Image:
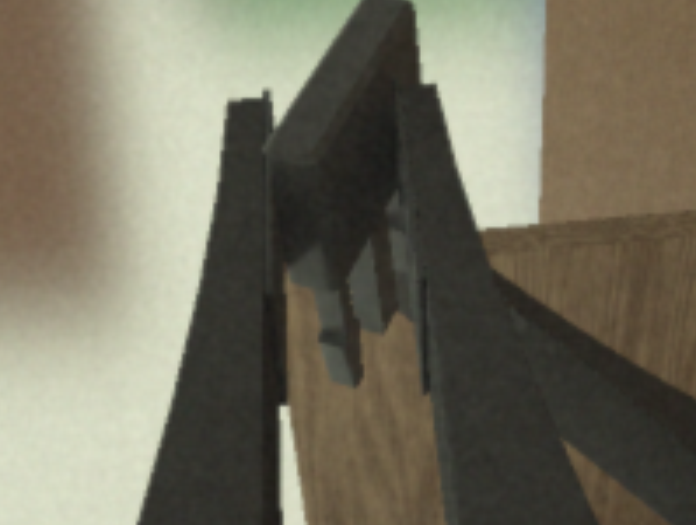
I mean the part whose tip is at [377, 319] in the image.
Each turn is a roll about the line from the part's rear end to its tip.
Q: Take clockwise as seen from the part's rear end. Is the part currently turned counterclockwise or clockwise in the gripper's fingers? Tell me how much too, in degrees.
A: 27 degrees clockwise
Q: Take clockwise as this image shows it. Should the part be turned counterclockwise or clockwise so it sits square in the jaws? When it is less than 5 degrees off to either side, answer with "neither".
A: counterclockwise
